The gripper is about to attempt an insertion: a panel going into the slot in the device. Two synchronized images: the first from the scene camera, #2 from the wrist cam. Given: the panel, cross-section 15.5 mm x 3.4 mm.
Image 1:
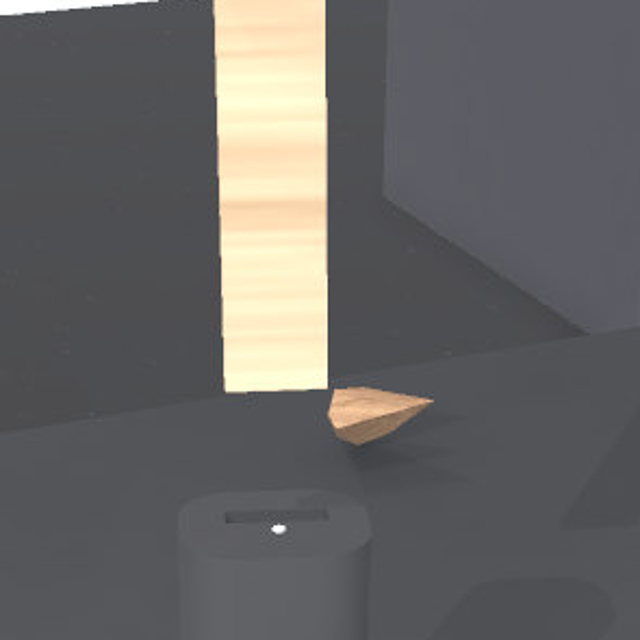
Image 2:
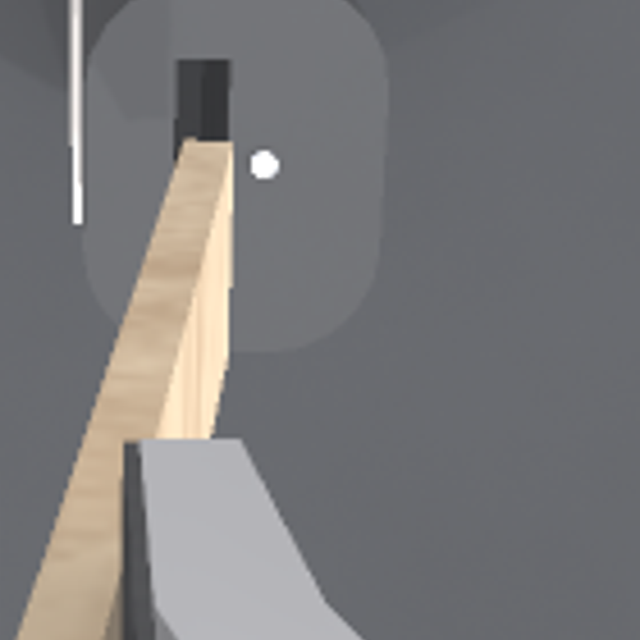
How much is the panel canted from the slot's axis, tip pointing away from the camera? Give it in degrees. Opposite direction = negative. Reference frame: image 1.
-8

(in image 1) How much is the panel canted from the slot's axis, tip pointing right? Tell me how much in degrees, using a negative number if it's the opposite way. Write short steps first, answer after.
Tip at [275, 388]
50 mm back along its center line: [270, 47]
If it were straight, that would be at [275, 56]
The difference has a component of 5.5 px left
At about 7.09 px/mm, that's 5.5 / 7.09 = 0.8 mm
Its tail end leans asin(0.8 / 50) = 1° that way, so its tip points right
Answer: 1

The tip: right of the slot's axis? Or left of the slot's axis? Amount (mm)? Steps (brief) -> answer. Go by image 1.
Tip at [275, 388], slot at [276, 515]
Gap along the axis ≈ 21.4 mm
Pushed straight in, it lands at [275, 513]
Its miss has a component of 0.6 px left
Scale that way ≈ 6.34 px/mm
Offset = 0.6 / 6.34 = 0.1 mm
Answer: Left, 0.1 mm
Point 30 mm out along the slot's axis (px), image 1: [276, 337]
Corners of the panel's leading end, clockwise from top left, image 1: [224, 387], [325, 383], [327, 389], [225, 393]
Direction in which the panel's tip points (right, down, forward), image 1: [0.01, 0.92, 0.40]
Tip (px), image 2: [206, 249]
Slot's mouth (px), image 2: [200, 164]
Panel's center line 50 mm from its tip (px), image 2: [125, 560]
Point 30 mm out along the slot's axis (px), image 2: [226, 289]
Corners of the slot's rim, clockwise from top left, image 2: [176, 60], [230, 60], [224, 264], [171, 264]
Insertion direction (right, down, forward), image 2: [0.00, -0.39, 0.92]
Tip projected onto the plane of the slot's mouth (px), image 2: [190, 164]
